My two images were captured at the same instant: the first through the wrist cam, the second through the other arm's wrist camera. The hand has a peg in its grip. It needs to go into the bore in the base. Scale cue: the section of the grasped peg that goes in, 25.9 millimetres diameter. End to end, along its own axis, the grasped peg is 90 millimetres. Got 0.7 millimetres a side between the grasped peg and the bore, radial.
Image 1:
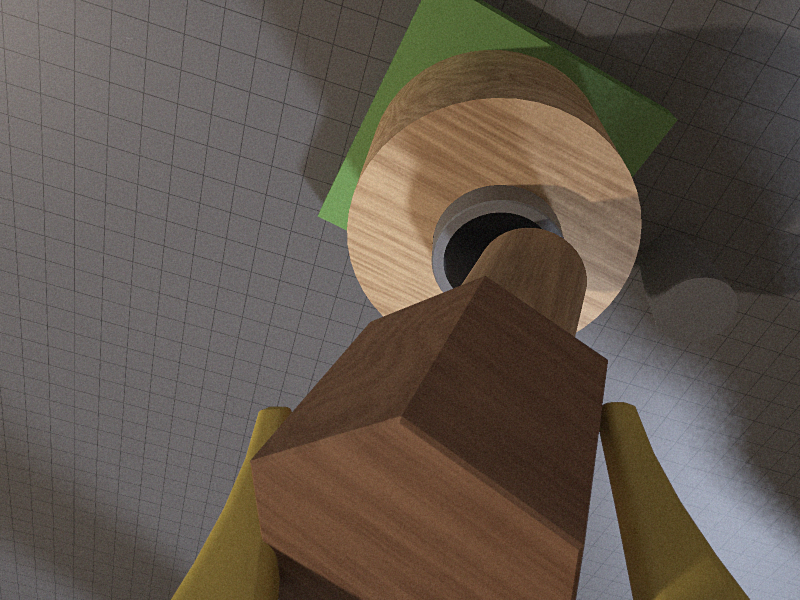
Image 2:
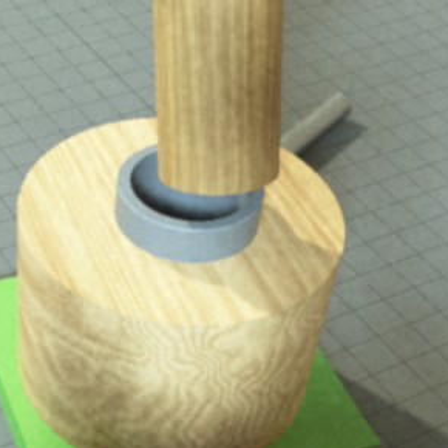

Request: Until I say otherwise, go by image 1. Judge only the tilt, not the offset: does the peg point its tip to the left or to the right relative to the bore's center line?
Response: Right
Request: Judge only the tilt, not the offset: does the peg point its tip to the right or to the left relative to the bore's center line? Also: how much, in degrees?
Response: Right, 13 degrees
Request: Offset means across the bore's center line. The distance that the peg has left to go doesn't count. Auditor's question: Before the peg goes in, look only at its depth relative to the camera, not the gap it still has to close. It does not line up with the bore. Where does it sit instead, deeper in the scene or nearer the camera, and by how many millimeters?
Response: Deeper in the scene, 2 mm
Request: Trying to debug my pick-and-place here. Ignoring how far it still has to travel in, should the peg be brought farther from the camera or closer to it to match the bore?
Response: Closer
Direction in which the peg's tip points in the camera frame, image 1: [0.34, -0.41, 0.84]
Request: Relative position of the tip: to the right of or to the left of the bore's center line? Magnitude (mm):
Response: Right, 7 mm
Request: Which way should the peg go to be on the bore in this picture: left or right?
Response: left
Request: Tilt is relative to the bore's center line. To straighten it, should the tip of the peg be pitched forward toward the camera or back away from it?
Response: The tip should be pitched forward toward the camera.
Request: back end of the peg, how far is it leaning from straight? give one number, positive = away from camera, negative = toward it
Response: -10°
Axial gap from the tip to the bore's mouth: 7 mm
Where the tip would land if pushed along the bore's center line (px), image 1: (527, 264)
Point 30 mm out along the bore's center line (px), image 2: (206, 63)
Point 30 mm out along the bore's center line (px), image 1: (505, 335)
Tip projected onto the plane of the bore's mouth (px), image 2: (214, 198)
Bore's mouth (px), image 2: (190, 183)
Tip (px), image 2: (218, 172)
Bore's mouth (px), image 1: (498, 262)
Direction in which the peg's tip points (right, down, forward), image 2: [0.05, 0.86, 0.51]
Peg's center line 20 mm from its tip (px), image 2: (218, 80)
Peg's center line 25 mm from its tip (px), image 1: (509, 327)
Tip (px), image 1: (530, 279)
